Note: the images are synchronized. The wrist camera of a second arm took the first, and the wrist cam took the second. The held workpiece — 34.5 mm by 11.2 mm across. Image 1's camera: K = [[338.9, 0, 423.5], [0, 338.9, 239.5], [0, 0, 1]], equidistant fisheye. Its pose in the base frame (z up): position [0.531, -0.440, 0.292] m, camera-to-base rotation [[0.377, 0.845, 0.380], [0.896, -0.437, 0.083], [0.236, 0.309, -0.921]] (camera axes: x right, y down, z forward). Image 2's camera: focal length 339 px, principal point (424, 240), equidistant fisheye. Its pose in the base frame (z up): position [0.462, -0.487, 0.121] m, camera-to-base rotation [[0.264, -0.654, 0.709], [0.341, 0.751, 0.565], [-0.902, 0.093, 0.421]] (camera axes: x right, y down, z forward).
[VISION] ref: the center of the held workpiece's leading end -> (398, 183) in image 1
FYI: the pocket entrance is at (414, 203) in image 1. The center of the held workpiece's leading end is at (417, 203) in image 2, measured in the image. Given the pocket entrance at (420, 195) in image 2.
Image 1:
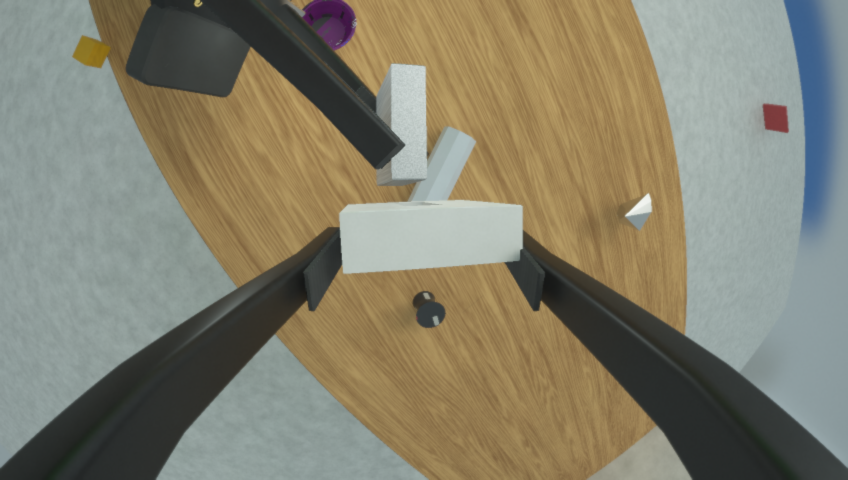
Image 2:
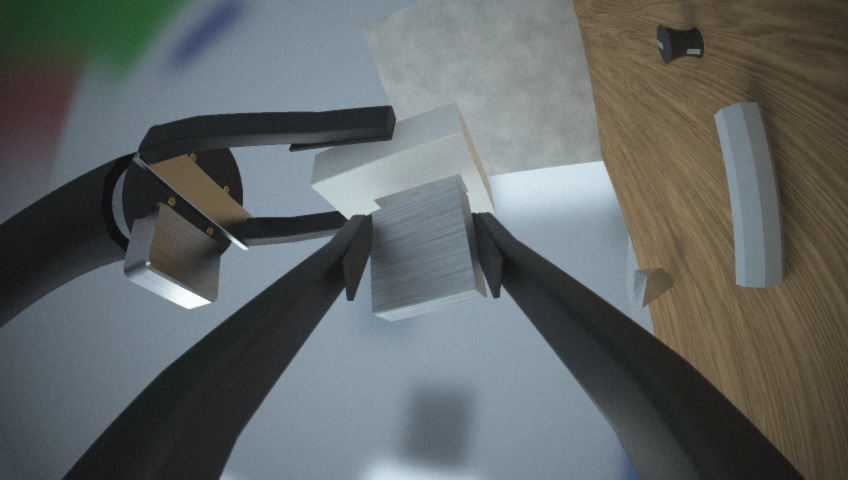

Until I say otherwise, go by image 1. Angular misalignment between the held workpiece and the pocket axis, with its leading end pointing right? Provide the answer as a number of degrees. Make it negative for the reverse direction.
-1
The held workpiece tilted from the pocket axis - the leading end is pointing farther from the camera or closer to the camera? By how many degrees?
closer, 2°
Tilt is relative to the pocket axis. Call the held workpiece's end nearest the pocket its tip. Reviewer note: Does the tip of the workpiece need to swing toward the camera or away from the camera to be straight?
The tip needs to swing 2° away from the camera.
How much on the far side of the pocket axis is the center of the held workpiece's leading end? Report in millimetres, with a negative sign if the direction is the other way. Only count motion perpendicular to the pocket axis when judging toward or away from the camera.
0.0
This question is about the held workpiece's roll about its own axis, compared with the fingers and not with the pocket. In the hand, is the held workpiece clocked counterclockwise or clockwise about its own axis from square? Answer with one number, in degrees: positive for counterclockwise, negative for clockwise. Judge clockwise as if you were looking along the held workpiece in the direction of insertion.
27
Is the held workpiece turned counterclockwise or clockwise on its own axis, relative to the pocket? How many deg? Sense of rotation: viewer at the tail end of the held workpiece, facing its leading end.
counterclockwise, 5°
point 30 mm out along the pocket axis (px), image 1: (412, 121)
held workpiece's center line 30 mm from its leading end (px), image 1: (398, 103)
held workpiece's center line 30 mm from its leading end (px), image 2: (426, 281)
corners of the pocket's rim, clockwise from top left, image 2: (373, 199), (459, 173), (468, 192), (387, 215)
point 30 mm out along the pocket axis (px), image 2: (425, 266)
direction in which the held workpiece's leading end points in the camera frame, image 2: [-0.10, -0.87, 0.48]
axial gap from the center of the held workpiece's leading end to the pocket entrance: 7.6 mm
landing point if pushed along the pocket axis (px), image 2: (416, 187)
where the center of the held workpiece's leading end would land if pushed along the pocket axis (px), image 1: (399, 204)
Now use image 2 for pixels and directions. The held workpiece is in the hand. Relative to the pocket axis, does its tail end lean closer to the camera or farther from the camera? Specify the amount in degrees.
farther, 1°
